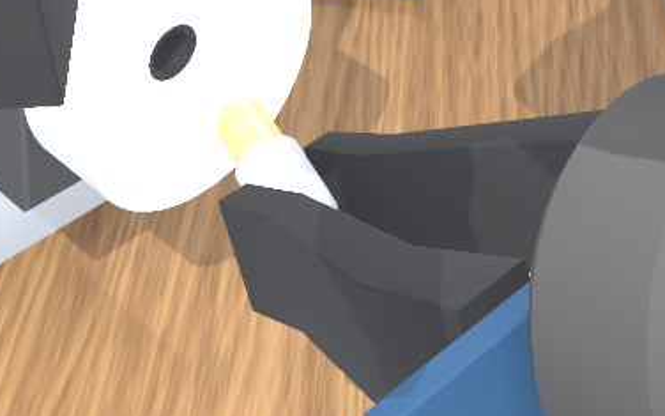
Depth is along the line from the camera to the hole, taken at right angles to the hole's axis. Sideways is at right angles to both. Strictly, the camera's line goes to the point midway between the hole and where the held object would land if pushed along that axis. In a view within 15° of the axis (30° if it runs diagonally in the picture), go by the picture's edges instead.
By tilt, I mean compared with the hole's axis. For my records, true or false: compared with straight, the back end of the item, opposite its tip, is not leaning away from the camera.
True
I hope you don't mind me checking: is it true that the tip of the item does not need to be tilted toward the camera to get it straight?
No
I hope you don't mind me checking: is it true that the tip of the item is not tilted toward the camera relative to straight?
Yes
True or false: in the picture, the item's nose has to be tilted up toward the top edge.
False
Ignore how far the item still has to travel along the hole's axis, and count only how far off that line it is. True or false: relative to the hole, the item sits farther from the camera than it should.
False
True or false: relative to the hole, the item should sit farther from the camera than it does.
True
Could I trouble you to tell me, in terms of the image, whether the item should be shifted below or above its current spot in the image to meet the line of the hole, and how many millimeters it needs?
Above, 2.9 mm
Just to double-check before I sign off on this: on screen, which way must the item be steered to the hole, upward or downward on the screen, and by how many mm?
Upward, 2.9 mm
